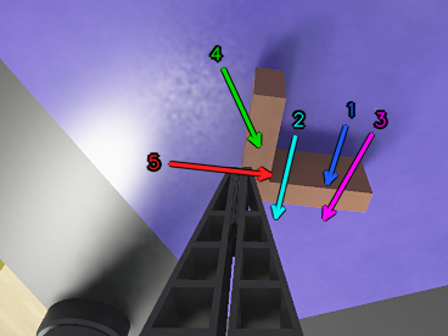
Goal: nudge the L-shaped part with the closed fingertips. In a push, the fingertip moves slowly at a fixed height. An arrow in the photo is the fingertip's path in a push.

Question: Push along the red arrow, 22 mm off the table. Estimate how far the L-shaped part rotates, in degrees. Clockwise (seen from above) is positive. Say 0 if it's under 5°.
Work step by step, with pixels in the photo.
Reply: The push goes from (170, 163) to (269, 175).
In the photo, it goes mostly right.
The center of mass is at (286, 156). Projected to the push's height, it's at (286, 161).
The push's line passes below the center of mass.
Pushing right, below the center of mass, turns it counterclockwise.
Answer: -14
